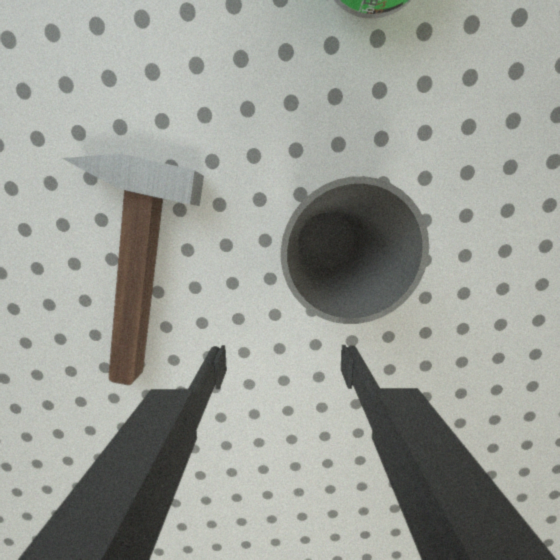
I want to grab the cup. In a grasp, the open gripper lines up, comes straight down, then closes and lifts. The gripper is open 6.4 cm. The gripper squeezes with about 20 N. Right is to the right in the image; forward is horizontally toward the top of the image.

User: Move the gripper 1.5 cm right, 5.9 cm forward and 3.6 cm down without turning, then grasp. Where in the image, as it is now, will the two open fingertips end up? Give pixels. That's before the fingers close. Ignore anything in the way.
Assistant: [257, 245] and [357, 244]

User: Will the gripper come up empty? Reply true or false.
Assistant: false

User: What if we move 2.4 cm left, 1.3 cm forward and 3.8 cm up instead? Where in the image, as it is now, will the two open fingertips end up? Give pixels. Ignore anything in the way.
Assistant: [148, 375] and [303, 375]

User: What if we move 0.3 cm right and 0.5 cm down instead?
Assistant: [233, 353] and [343, 352]

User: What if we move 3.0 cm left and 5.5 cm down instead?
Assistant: [202, 321] and [285, 320]

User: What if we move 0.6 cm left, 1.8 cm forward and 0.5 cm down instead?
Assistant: [215, 324] and [329, 323]
